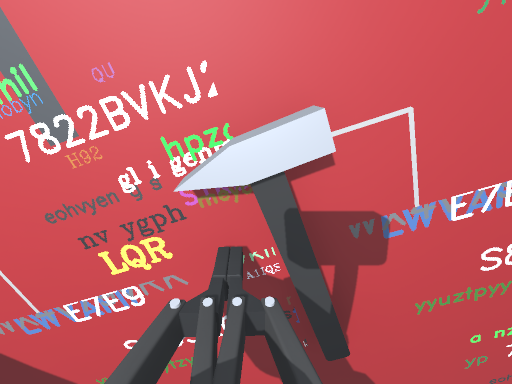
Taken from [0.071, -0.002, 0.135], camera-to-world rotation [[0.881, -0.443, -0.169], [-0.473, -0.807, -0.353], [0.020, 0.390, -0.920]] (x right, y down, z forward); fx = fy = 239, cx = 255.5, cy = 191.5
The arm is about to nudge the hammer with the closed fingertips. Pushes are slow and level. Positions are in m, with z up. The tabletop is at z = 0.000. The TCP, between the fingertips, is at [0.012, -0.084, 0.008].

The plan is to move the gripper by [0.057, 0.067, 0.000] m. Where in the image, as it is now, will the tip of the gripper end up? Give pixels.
[261, 121]

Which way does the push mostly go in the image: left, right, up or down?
up

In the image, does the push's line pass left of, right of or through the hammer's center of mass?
Left of it

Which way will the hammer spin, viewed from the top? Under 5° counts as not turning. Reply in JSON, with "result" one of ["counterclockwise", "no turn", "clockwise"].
{"result": "clockwise"}

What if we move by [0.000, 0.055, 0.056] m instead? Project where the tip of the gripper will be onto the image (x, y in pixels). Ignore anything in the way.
[139, 250]

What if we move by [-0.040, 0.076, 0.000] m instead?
[101, 190]

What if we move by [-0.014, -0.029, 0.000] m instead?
[235, 295]
